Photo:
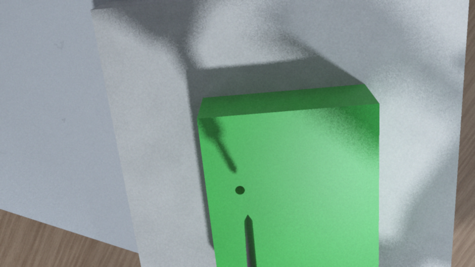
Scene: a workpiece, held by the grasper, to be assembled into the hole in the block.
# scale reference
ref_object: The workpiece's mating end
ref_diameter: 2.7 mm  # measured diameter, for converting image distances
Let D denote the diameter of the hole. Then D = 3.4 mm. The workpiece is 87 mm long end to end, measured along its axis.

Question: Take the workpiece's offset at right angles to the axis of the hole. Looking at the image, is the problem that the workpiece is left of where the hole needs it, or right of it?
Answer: It's right of it.
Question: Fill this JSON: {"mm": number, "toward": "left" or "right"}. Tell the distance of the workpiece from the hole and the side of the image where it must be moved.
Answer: {"mm": 2.8, "toward": "left"}
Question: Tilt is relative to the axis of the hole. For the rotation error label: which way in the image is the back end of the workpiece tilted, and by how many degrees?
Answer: Right, 3°
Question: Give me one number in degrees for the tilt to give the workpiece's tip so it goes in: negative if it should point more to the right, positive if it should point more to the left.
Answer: -3°
